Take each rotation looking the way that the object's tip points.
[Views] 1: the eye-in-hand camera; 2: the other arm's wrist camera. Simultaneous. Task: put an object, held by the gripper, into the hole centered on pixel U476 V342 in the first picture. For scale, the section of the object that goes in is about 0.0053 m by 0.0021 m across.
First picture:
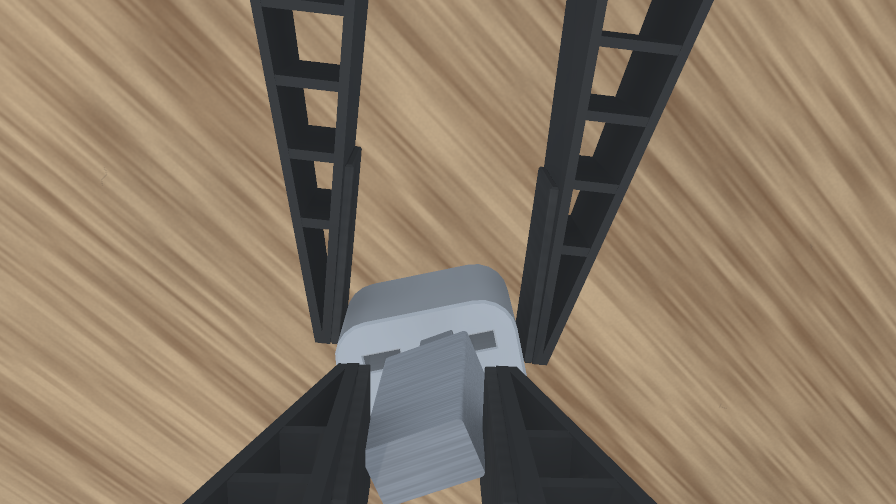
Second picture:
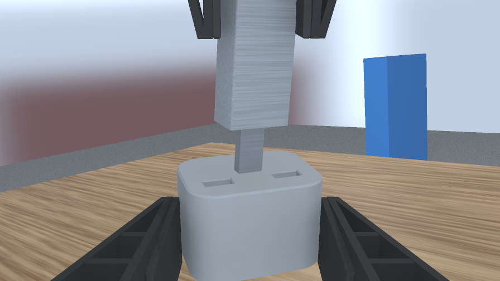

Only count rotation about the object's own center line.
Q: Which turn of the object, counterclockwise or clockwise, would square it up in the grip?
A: clockwise
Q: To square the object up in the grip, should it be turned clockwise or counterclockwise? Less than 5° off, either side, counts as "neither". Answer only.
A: clockwise
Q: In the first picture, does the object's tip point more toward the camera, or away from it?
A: away
